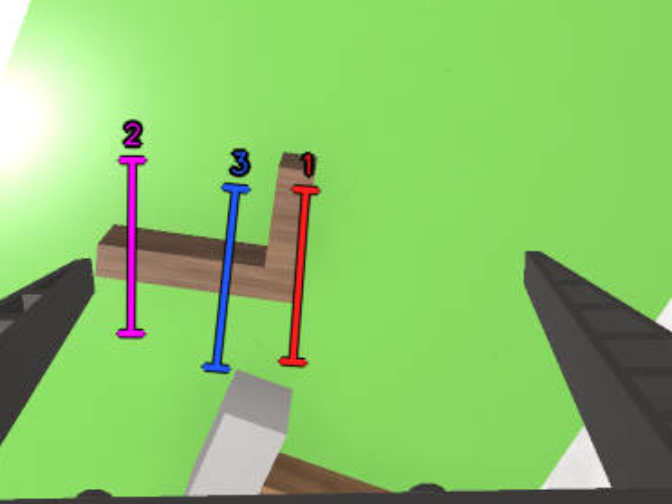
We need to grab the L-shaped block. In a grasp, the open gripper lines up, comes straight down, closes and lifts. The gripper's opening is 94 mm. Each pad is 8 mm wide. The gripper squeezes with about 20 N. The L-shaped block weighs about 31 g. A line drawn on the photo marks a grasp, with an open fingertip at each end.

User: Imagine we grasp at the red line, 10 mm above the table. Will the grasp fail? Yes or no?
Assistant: Yes
